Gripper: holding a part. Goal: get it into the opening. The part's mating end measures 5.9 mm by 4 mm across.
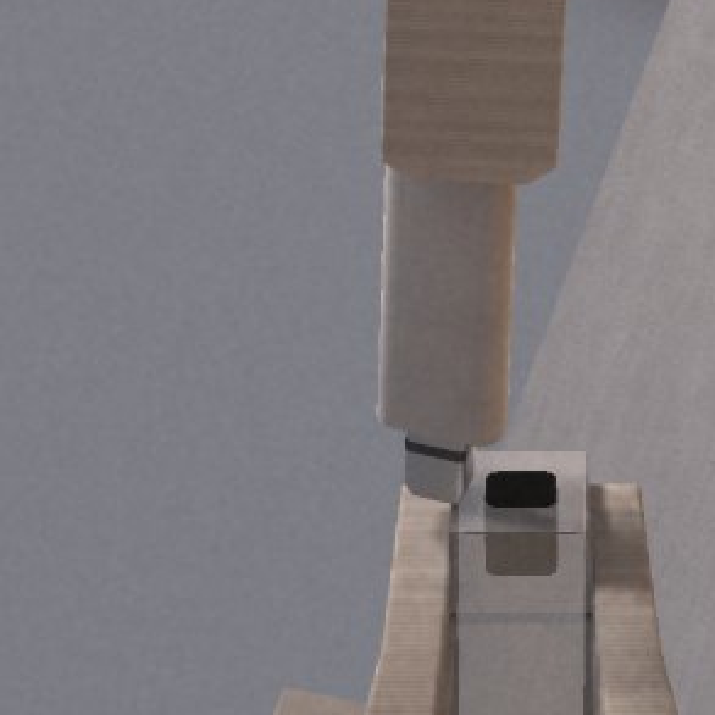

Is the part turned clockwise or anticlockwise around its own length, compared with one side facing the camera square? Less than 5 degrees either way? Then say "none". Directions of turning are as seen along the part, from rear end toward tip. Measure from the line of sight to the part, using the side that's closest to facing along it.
Clockwise
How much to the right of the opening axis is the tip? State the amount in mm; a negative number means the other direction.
-7.7
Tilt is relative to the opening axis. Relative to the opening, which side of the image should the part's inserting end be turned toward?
Right
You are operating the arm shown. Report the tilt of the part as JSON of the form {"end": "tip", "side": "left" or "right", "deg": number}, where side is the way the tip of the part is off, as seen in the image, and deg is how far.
{"end": "tip", "side": "left", "deg": 3}
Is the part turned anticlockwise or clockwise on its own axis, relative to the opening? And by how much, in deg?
Clockwise, 15 degrees
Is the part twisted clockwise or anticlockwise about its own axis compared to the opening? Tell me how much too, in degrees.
Clockwise, 15 degrees
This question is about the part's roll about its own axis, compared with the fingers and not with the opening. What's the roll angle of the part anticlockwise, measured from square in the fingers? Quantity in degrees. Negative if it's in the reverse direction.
-15
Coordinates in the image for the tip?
(439, 488)
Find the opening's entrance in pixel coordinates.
(521, 488)
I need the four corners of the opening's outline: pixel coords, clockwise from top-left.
(486, 471), (556, 471), (557, 507), (484, 507)
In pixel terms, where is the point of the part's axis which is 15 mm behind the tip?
(445, 336)
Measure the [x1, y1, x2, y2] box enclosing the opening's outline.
[484, 471, 557, 507]
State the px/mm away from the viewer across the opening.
7.4
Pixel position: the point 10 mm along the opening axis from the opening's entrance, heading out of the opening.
(521, 389)
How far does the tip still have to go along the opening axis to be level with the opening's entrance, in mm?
0.3 mm
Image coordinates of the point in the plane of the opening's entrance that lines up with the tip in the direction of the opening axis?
(439, 491)
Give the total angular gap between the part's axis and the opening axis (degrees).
3 degrees
